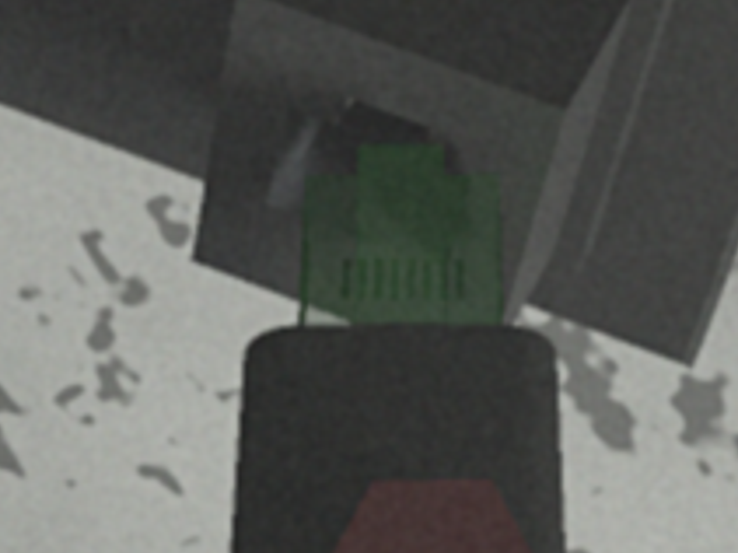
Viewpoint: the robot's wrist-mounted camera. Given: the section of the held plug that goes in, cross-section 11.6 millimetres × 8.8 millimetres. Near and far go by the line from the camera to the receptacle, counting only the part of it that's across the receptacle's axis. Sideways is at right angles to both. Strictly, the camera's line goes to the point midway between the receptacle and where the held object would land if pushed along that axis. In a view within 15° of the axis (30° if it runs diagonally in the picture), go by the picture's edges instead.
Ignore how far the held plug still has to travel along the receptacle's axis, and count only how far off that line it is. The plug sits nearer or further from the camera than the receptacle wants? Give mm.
Nearer, 2 mm.
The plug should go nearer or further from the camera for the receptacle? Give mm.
Further, 2 mm.
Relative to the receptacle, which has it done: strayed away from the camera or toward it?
toward
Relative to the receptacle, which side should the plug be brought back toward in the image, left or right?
Left
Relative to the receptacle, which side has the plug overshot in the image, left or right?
Right
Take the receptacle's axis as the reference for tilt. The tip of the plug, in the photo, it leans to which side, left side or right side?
left
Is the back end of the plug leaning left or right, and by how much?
Right, 21°
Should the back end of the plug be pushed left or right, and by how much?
Left, 21°
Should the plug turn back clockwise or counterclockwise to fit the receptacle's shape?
clockwise
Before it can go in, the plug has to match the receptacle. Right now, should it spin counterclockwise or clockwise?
clockwise
